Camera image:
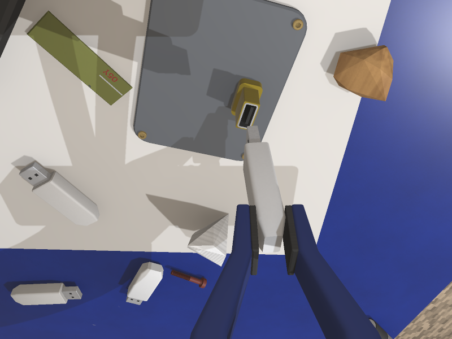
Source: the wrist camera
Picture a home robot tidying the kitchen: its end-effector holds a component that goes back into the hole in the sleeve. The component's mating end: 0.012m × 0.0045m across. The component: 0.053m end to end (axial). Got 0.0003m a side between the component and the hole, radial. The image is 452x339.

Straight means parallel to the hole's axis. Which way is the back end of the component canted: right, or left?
It's canted right.

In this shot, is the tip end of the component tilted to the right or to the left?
It's tilted to the left.

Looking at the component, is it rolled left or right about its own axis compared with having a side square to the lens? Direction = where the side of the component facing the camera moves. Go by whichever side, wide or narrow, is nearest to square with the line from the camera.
right

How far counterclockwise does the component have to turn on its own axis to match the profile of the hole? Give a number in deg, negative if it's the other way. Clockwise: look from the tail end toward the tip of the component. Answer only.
-15

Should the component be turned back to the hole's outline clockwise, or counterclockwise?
clockwise

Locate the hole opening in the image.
[247, 116]

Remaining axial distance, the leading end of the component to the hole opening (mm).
19.3 mm

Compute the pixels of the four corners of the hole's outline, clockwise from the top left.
[246, 104], [257, 106], [248, 128], [238, 125]

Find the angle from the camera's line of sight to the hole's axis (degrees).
34 deg

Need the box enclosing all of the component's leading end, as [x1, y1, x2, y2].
[245, 125, 257, 146]

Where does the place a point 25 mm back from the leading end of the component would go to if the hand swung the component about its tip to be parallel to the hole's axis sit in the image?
[254, 175]

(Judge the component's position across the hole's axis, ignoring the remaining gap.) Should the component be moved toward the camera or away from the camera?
away from the camera

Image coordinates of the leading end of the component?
[251, 135]

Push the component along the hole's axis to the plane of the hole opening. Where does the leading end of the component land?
[249, 110]

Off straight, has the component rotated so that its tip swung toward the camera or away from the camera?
Toward the camera

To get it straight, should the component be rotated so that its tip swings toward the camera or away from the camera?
Away from the camera

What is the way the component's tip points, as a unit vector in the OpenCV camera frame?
[-0.09, -0.75, 0.66]
